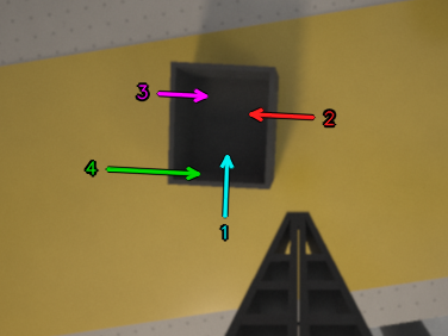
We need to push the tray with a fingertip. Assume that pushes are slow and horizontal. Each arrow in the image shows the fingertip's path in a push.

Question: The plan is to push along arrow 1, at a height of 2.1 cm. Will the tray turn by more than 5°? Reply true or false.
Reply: false
